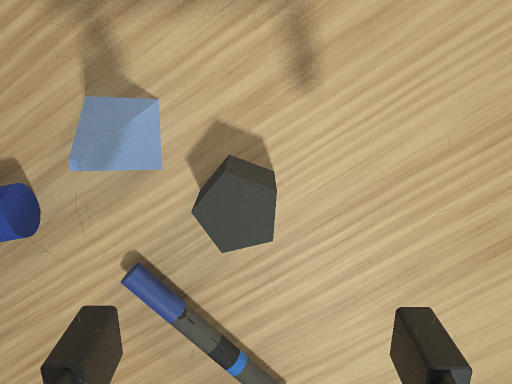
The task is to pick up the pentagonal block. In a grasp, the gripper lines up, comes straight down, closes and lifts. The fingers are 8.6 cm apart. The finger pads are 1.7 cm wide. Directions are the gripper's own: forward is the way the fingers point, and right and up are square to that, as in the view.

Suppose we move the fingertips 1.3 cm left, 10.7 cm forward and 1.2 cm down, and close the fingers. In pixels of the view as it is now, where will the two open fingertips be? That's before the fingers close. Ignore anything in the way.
(159, 226) and (308, 227)

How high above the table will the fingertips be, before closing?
1.4 cm

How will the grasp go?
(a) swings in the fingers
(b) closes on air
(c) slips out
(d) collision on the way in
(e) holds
e

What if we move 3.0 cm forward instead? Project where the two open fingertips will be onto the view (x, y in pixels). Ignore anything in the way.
(145, 280) and (367, 281)

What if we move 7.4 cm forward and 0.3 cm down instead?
(169, 237) and (344, 238)

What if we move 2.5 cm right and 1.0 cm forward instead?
(204, 312) and (457, 313)

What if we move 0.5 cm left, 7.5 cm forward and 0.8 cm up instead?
(157, 216) and (334, 216)

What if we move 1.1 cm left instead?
(85, 330) and (357, 331)

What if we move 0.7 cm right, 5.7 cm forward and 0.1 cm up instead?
(177, 245) and (368, 246)

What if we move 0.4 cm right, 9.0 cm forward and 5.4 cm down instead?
(188, 304) and (338, 305)
